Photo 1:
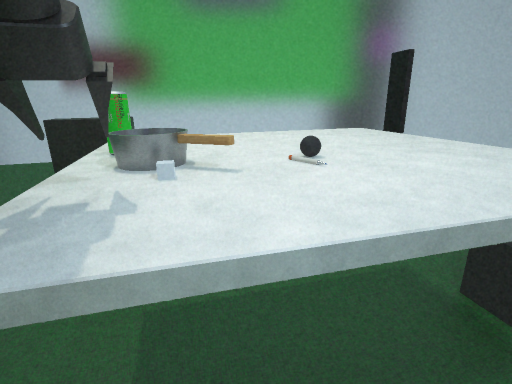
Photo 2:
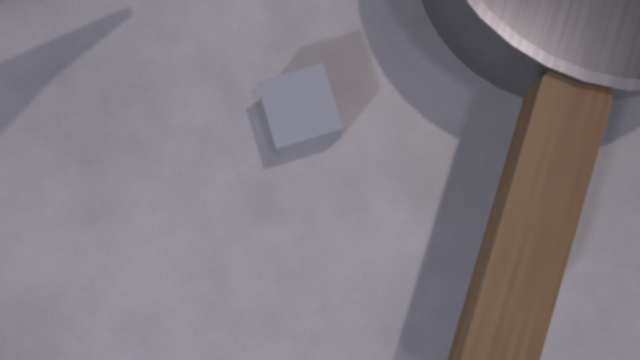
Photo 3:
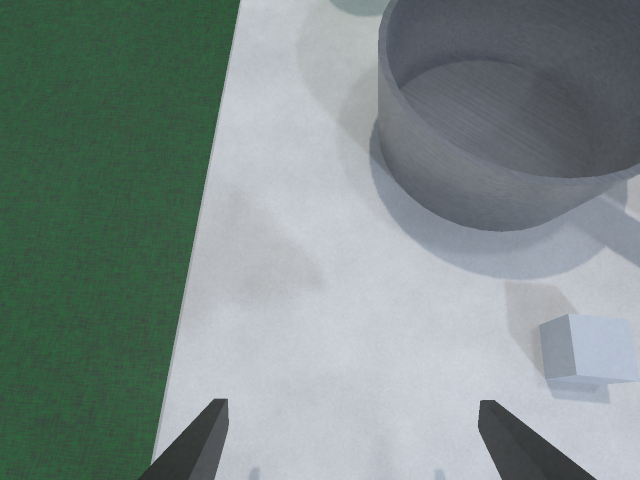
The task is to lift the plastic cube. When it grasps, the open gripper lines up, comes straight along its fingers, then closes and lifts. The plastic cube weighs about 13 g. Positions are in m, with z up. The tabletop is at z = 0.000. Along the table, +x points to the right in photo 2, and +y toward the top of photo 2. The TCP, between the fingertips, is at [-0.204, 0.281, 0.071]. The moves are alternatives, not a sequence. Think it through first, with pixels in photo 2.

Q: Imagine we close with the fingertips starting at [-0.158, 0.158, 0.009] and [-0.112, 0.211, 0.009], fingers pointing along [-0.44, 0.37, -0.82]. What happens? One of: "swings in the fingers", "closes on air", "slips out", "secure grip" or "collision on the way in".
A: Open fingertips: [254, 204] and [375, 65]
Their height above the table: 0.009 m
Way in: a finger hits the pan at [538, 90].
Answer: collision on the way in

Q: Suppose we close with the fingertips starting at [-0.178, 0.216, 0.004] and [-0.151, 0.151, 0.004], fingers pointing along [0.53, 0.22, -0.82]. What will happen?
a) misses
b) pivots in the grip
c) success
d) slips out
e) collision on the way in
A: Open fingertips: [206, 56] and [272, 223]
Their height above the table: 0.004 m
Way in: clear.
Between the pads: nothing. They close 0.011 m to the side of it.
Answer: a

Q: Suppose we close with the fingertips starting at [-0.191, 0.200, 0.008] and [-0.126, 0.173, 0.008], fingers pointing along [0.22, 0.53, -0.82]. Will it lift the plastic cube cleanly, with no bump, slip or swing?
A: Open fingertips: [169, 95] and [339, 164]
Their height above the table: 0.008 m
Way in: clear.
The fingers overlap it by 0.015 m from their tips.
They meet a corner or a slope.
That's too steep for friction to hold.
Answer: No.

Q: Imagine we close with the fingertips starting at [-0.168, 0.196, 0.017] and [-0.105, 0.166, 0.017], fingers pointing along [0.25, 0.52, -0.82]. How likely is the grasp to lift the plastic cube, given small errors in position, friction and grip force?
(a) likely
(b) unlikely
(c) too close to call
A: Open fingertips: [224, 101] and [397, 183]
Their height above the table: 0.017 m
Way in: clear.
The fingers overlap it by 0.011 m from their tips.
They meet a corner or a slope.
That's too steep for friction to hold.
Answer: b
